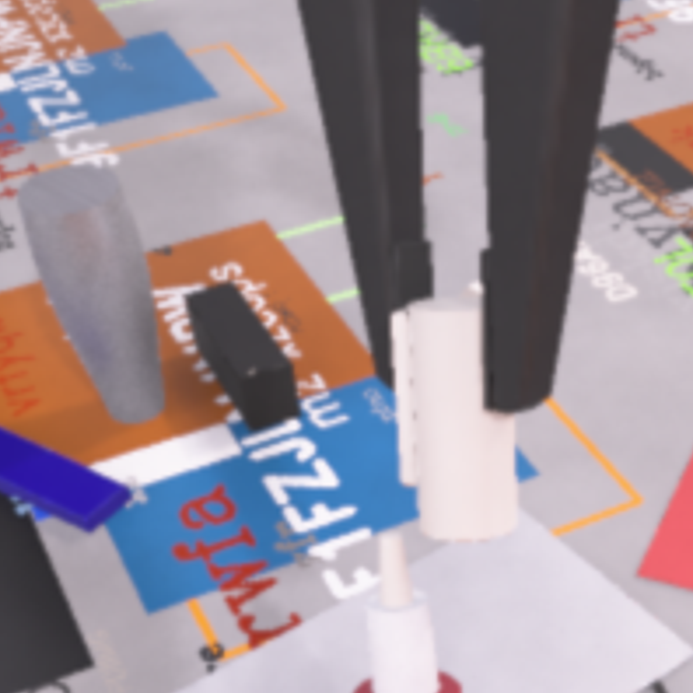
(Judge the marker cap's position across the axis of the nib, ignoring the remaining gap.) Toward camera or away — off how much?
3.0 mm toward the camera.
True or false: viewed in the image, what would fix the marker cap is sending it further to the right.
False
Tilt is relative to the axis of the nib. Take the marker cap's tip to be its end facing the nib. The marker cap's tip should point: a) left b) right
b
